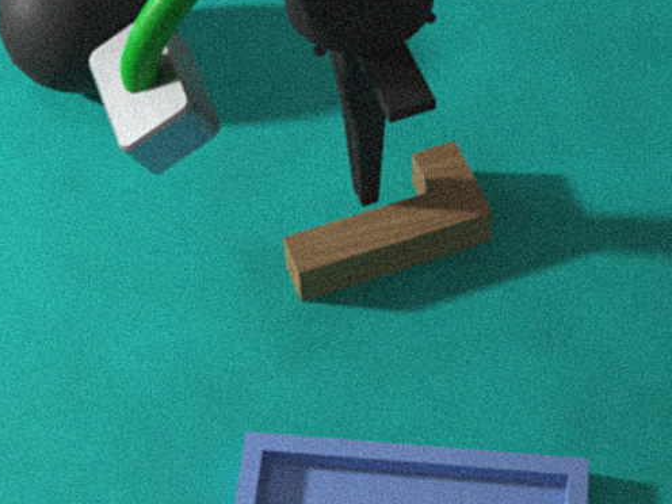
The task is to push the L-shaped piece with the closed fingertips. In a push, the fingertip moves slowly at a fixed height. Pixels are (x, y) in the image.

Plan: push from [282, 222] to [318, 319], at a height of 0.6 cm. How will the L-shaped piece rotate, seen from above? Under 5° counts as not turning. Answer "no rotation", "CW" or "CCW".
CCW

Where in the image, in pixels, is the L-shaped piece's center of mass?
[399, 227]
